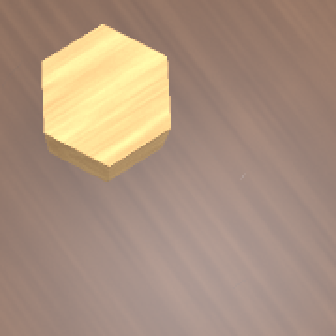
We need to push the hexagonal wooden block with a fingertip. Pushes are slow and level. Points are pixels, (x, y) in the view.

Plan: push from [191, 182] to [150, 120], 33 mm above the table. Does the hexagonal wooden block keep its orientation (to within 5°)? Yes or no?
No
